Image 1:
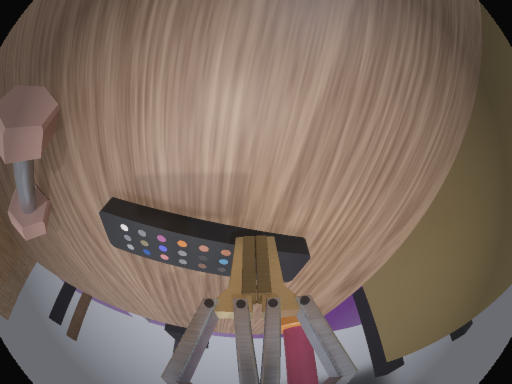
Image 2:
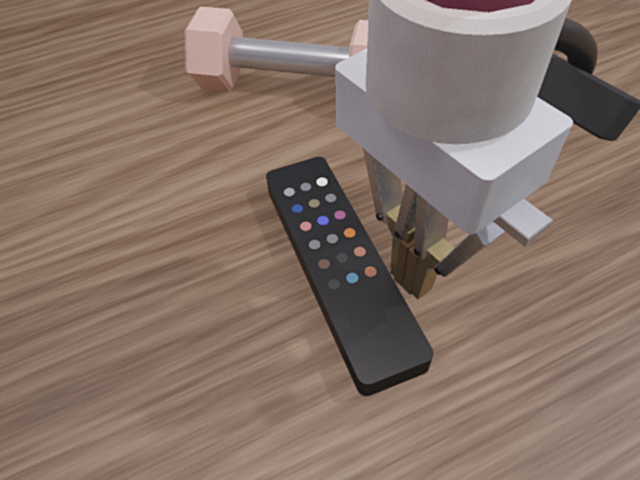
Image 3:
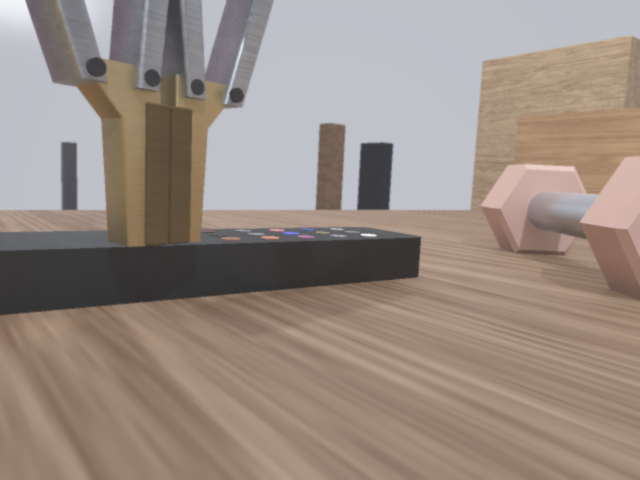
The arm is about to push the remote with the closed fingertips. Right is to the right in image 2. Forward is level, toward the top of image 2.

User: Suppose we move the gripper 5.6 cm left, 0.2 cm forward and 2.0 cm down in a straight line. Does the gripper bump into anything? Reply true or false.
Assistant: true
